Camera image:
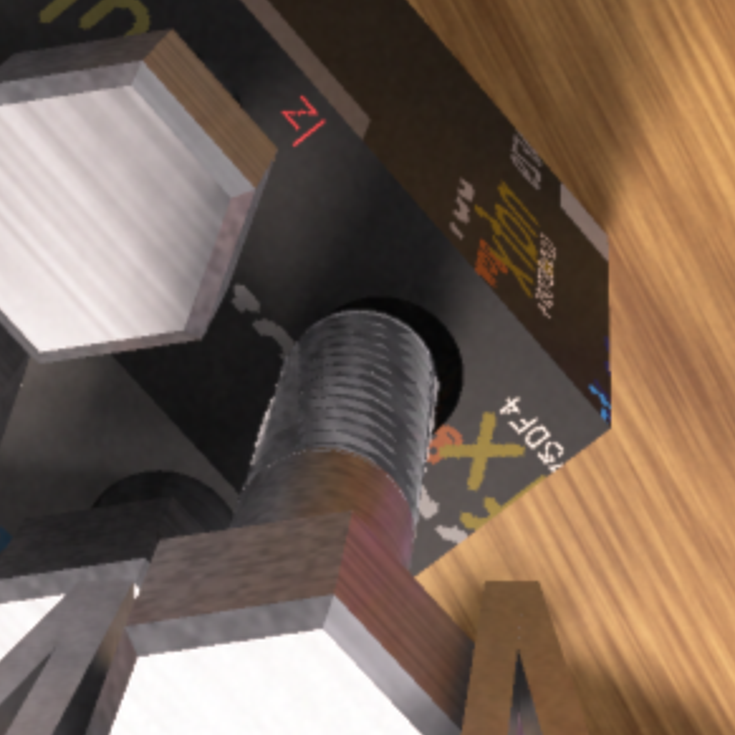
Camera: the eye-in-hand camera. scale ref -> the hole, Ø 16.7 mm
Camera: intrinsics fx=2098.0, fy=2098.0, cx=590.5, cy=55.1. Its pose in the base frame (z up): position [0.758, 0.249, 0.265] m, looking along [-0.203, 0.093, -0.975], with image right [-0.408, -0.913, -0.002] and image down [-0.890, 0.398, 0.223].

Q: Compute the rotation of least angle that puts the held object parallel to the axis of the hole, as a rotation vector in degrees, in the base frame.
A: [0, 1, 0]
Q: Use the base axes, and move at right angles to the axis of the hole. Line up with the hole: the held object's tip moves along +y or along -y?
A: -y
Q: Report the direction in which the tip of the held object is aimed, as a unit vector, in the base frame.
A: [0.02, 0.01, -1.00]
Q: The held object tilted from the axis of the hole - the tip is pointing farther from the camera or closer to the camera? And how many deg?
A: 0°
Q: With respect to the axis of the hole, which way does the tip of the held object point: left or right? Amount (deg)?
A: 1° left
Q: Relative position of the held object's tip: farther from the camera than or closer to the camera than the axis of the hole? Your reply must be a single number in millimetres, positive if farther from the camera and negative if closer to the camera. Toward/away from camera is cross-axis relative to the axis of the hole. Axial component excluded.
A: 1.0
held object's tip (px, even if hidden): [361, 378]
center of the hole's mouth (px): [382, 373]
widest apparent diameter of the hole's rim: 163 px
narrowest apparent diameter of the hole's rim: 152 px
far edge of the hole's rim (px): [361, 447]
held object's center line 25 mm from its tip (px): [335, 485]
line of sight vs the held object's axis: 23°
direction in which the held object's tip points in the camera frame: [-0.01, -0.24, 0.97]
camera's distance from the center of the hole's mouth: 21.7 cm
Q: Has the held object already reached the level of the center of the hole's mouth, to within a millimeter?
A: yes
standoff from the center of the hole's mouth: 0.3 mm
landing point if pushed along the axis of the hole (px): [361, 377]
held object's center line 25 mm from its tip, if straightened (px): [330, 482]
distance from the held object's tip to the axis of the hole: 2.1 mm
